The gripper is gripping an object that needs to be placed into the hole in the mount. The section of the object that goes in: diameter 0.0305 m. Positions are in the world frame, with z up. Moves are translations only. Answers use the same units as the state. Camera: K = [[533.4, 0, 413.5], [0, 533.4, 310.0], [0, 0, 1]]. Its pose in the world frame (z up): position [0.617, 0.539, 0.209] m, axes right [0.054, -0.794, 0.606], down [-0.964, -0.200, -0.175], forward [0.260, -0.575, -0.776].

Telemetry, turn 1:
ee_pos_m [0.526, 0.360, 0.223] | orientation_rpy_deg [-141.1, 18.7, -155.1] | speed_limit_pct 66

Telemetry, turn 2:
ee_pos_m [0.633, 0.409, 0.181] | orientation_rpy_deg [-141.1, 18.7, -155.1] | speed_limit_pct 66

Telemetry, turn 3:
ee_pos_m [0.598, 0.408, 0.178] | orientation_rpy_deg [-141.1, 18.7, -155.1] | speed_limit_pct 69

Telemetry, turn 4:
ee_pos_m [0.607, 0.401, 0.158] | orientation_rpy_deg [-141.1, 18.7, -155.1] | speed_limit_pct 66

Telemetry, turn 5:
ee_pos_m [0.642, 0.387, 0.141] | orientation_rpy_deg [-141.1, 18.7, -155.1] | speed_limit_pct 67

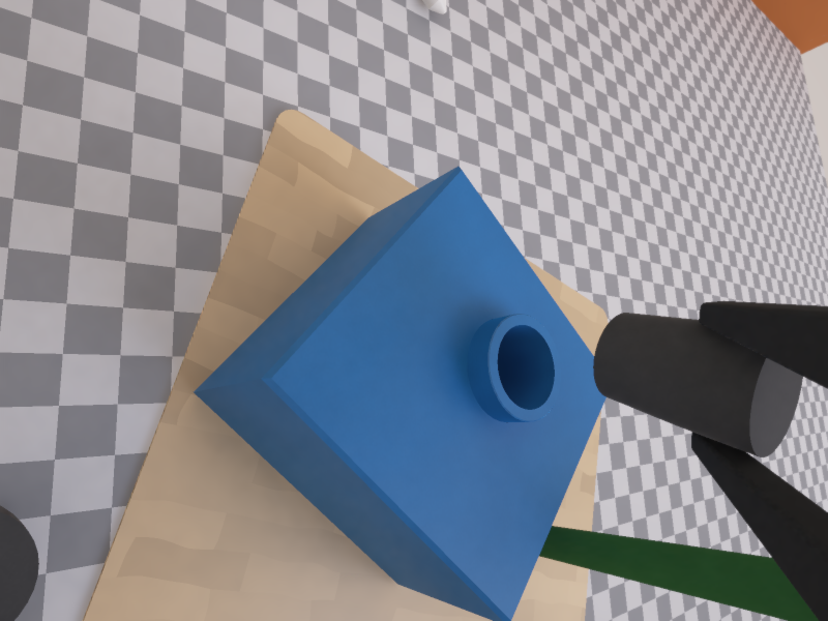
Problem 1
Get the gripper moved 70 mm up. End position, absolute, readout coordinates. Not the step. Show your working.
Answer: Now at [0.642, 0.387, 0.141]
Move by [0.000, 0.000, 0.070]
x: 0.642 + 0.000 = 0.642
y: 0.387 + 0.000 = 0.387
z: 0.141 + 0.070 = 0.211
Final answer: [0.642, 0.387, 0.211]
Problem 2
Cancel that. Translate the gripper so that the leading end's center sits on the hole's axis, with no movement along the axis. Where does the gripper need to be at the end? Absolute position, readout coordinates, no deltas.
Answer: [0.642, 0.387, 0.141]
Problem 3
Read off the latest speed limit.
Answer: 67%
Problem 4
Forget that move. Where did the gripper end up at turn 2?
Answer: [0.633, 0.409, 0.181]
